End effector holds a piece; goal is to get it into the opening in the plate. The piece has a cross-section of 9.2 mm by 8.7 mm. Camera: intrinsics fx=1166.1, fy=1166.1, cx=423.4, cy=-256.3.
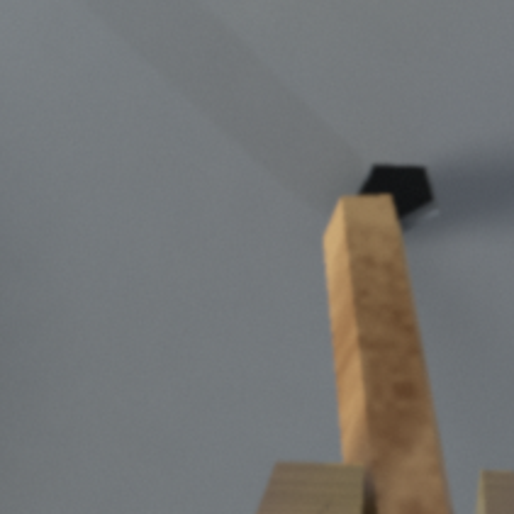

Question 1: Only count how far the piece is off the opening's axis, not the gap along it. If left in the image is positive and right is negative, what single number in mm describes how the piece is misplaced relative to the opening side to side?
+4 mm

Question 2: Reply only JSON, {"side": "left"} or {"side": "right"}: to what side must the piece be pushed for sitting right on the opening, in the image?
{"side": "right"}

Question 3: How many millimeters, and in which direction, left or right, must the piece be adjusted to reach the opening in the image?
4 mm, right

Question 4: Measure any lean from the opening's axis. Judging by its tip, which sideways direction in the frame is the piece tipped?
Left

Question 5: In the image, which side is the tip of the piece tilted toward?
Left

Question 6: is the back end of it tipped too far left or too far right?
right

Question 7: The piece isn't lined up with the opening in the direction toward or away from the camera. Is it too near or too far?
Too far

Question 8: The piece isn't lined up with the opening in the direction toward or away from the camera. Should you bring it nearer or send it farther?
Nearer
